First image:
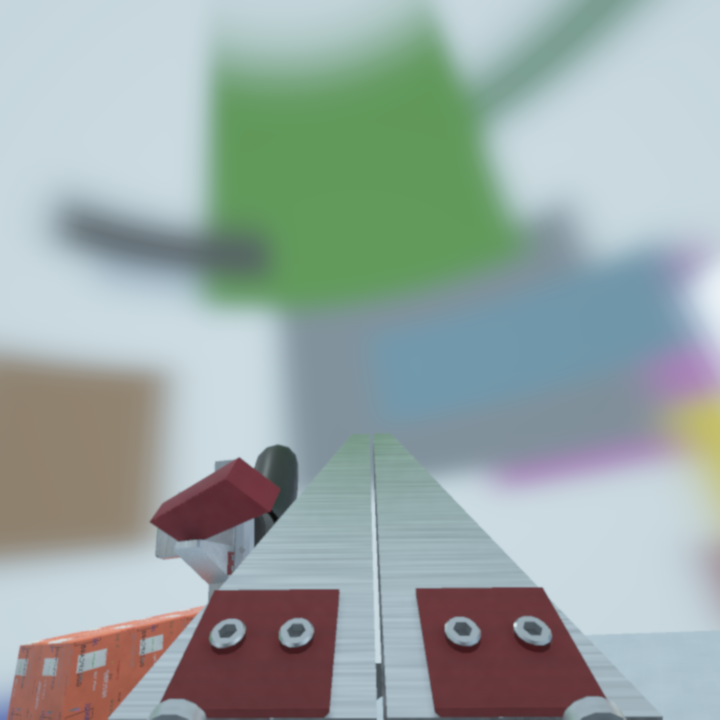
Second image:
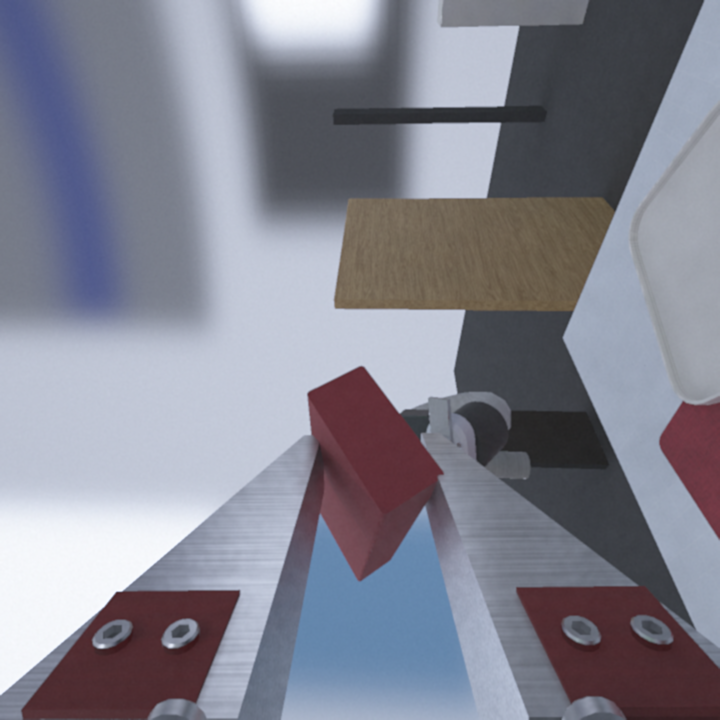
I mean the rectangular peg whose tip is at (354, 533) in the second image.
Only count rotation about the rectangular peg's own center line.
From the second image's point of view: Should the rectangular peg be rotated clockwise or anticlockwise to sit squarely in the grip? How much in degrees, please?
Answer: clockwise, 32°
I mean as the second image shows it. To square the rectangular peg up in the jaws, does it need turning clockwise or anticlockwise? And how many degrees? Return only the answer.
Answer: clockwise, 32°
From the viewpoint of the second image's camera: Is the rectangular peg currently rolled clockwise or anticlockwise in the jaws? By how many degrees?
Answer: anticlockwise, 32°
